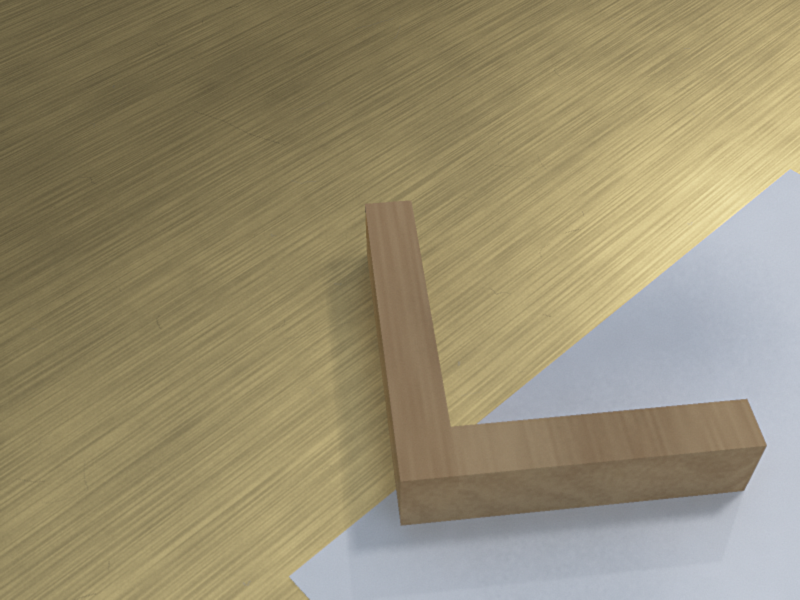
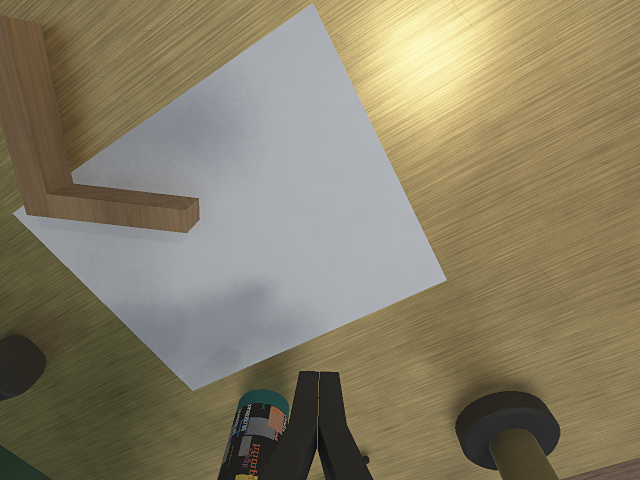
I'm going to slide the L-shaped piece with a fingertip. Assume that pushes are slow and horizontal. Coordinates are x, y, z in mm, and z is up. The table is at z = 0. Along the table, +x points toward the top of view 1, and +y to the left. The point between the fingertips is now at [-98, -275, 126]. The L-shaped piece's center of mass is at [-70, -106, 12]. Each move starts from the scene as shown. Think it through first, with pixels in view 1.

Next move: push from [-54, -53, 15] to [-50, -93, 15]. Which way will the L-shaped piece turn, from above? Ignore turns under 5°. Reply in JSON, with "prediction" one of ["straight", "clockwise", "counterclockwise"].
Center of mass: [487, 394]
Path: [316, 351] to [441, 340]
Looking along the push, its line passes 21 mm left of the center of mass.
Pushing on the left turns it clockwise.
Answer: {"prediction": "clockwise"}

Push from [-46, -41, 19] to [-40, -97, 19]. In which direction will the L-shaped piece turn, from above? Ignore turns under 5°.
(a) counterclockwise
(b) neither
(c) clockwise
Center of mass: [487, 394]
Path: [279, 323] to [455, 308]
Looking along the push, its line passes 30 mm left of the center of mass.
Pushing on the left turns it clockwise.
Answer: c

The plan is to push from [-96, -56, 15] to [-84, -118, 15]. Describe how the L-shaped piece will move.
Center of mass: [487, 394]
Path: [320, 463] to [530, 429]
Looking along the push, its line passes 16 mm right of the center of mass.
Pushing on the right turns it counterclockwise.
Answer: It slides, and turns counterclockwise by about 30° (seen from above).

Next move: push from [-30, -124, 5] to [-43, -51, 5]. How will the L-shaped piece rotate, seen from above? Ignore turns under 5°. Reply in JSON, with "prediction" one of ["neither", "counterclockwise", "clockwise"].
Center of mass: [487, 394]
Path: [530, 312] to [314, 343]
Looking along the push, its line passes 36 mm right of the center of mass.
Pushing on the right turns it counterclockwise.
Answer: {"prediction": "counterclockwise"}

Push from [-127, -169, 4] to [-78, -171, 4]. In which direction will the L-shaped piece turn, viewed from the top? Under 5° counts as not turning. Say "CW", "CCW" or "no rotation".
Center of mass: [487, 394]
Path: [723, 580] to [695, 432]
Looking along the push, its line passes 65 mm right of the center of mass.
Pushing on the right turns it counterclockwise.
Answer: CCW
